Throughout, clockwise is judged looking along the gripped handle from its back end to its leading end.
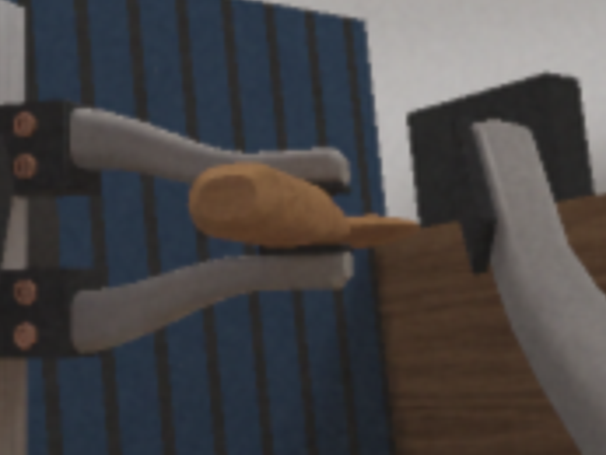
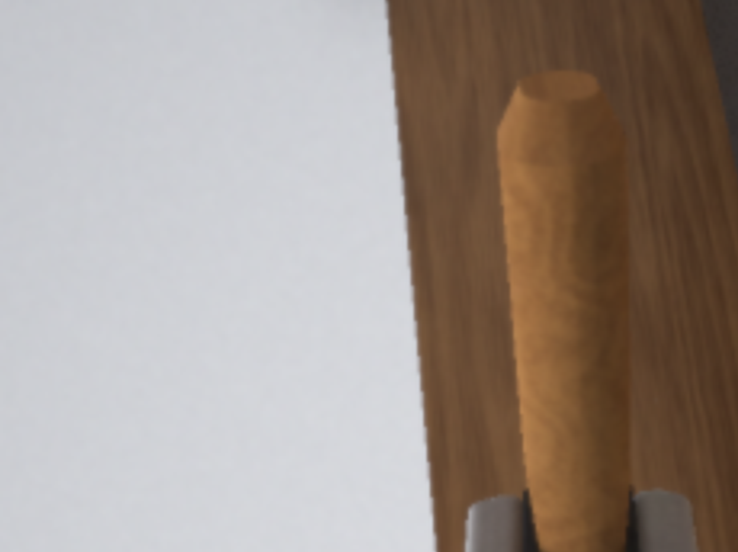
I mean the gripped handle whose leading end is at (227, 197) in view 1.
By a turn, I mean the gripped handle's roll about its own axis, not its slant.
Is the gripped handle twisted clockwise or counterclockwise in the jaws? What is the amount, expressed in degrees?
Clockwise, 5 degrees
